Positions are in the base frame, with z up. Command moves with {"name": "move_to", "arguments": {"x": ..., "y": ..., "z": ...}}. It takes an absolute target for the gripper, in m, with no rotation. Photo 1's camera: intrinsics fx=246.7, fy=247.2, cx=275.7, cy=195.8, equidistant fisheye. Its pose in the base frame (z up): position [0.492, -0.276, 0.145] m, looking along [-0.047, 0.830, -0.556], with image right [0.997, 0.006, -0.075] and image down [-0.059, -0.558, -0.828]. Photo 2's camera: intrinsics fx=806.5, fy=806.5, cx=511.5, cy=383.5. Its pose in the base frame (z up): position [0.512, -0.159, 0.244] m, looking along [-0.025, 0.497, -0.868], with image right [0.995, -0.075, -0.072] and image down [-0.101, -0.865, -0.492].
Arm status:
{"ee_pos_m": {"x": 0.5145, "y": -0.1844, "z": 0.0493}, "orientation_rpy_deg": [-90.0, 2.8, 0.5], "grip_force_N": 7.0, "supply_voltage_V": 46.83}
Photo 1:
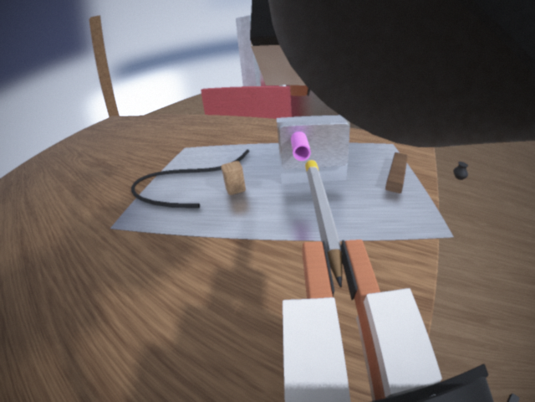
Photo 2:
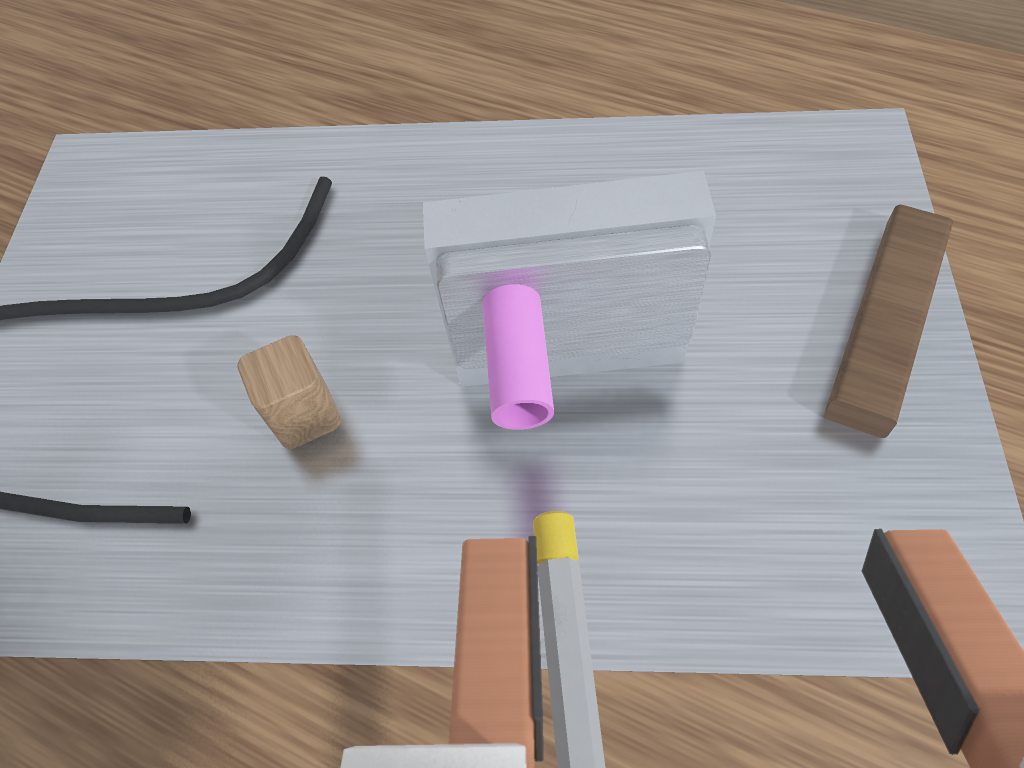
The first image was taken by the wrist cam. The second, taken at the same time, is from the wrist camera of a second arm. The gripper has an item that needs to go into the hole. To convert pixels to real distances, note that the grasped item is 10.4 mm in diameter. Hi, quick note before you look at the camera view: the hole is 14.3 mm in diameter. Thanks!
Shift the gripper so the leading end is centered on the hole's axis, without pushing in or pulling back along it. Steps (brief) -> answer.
Now at {"x": 0.5145, "y": -0.1844, "z": 0.0493}
Move by {"x": -0.0050, "y": 0.0000, "z": -0.0019}
x: 0.5145 - 0.0050 = 0.5095
y: -0.1844 + 0.0000 = -0.1844
z: 0.0493 - 0.0019 = 0.0474
Answer: {"name": "move_to", "arguments": {"x": 0.5095, "y": -0.1844, "z": 0.0474}}

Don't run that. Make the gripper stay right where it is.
{"name": "move_to", "arguments": {"x": 0.5145, "y": -0.1844, "z": 0.0493}}
